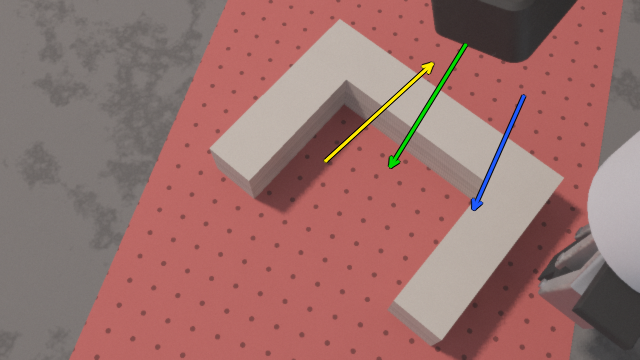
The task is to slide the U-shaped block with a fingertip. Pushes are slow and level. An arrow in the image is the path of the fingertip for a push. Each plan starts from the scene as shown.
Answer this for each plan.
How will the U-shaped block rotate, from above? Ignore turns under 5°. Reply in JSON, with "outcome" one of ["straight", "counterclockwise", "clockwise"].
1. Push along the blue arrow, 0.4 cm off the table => {"outcome": "clockwise"}
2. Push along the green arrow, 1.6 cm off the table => {"outcome": "straight"}
